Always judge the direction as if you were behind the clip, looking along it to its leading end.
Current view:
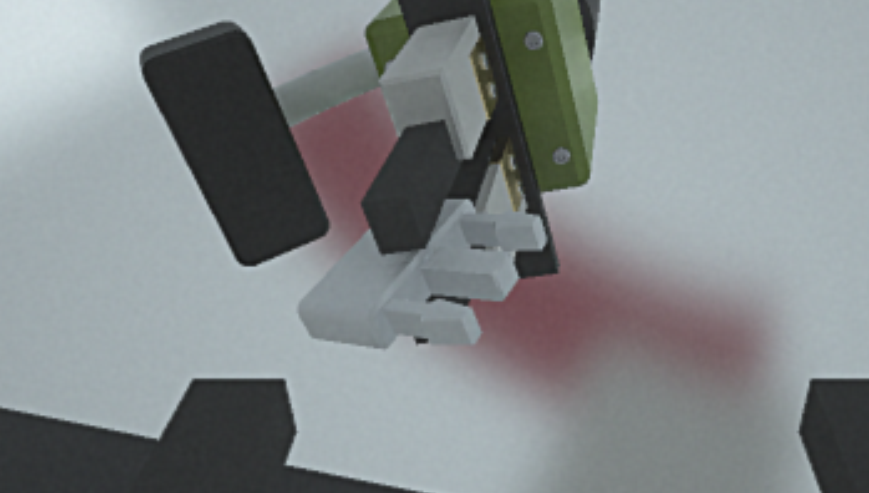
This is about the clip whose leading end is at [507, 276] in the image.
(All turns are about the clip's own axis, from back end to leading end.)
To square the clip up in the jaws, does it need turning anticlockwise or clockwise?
anticlockwise

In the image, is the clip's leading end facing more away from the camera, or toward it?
toward
